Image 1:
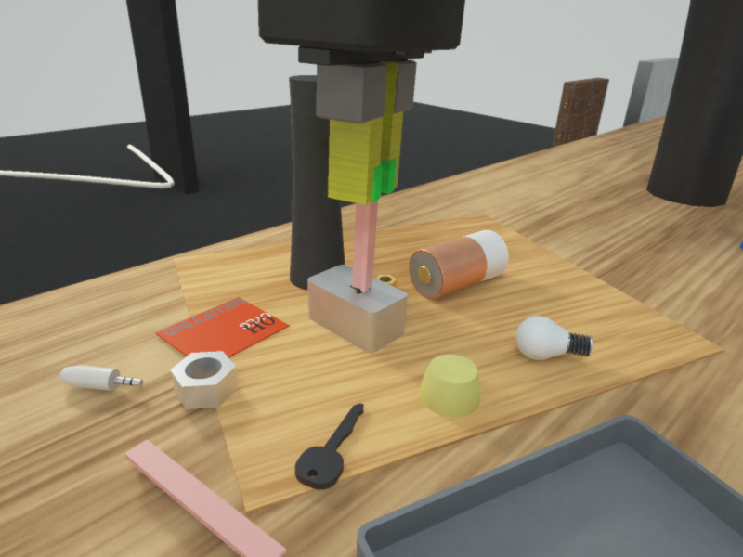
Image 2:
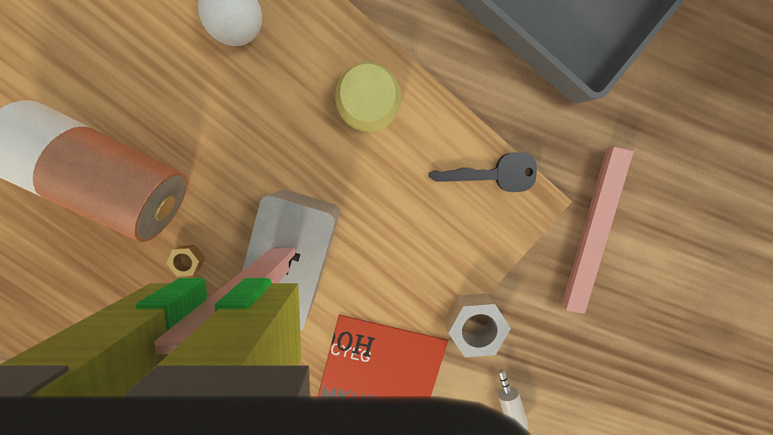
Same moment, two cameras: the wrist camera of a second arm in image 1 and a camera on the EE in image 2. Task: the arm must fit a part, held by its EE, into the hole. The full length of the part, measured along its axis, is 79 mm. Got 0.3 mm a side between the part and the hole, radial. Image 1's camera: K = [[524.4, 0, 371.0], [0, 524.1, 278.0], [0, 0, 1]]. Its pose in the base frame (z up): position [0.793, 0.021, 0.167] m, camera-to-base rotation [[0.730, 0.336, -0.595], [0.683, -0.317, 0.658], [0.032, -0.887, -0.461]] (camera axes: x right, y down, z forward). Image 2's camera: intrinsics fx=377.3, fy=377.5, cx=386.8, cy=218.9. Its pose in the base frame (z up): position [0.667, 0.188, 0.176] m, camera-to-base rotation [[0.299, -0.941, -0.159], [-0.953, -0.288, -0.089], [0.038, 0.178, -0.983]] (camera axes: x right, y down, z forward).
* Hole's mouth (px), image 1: (358, 288)
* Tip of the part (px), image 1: (361, 287)
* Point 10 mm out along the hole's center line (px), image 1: (358, 272)
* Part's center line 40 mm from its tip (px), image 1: (364, 220)
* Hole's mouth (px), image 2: (285, 262)
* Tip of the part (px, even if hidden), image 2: (283, 259)
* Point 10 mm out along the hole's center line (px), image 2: (279, 269)
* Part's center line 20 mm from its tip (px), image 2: (268, 274)
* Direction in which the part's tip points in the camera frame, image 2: [0.00, -0.17, 0.99]
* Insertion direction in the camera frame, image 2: [-0.04, -0.18, 0.98]
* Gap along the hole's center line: 0.4 mm
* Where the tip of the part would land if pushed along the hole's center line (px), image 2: (284, 258)
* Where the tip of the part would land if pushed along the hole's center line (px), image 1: (361, 288)
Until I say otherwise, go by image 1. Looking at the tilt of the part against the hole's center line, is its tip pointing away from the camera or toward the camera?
Toward
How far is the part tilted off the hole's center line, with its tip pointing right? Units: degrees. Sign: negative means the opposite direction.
-2
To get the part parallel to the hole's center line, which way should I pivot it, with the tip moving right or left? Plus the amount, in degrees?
Right, 2°
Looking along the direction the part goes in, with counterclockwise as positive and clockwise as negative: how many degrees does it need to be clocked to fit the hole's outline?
-17°
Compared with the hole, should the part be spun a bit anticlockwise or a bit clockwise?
clockwise
